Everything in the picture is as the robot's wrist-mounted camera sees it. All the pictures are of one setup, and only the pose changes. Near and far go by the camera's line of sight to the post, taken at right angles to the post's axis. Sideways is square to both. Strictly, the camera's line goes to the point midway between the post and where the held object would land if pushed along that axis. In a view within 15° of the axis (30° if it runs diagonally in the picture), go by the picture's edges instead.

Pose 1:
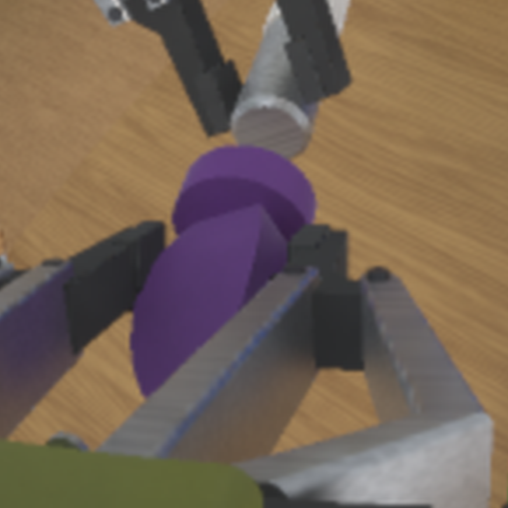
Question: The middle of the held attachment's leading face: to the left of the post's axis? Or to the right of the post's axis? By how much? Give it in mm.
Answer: 0 mm

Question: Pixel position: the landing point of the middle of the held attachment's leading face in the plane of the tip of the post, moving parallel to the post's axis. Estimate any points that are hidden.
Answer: [269, 134]

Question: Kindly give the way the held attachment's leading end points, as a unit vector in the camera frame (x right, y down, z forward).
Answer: [0.02, -0.68, 0.73]

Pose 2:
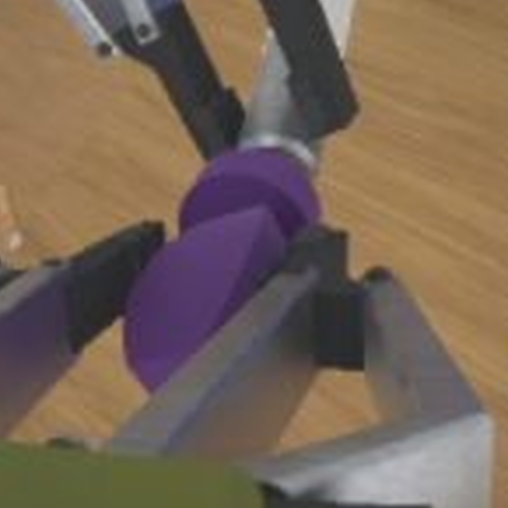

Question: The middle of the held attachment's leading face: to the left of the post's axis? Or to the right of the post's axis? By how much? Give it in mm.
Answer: Left, 3 mm

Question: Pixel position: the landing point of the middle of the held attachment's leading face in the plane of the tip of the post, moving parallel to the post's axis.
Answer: [264, 172]

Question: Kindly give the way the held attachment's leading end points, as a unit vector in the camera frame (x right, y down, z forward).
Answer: [0.06, -0.55, 0.83]

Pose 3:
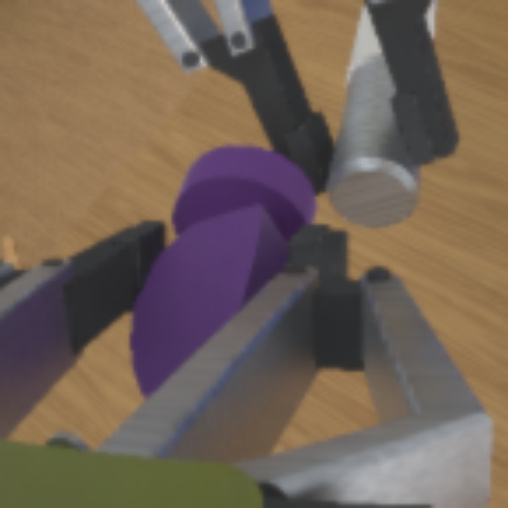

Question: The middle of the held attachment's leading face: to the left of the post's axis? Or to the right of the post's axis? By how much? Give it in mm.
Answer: Left, 30 mm

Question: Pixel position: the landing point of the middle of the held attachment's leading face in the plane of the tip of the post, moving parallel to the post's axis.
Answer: [250, 196]

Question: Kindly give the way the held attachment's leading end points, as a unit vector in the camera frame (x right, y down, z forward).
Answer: [0.02, -0.68, 0.73]
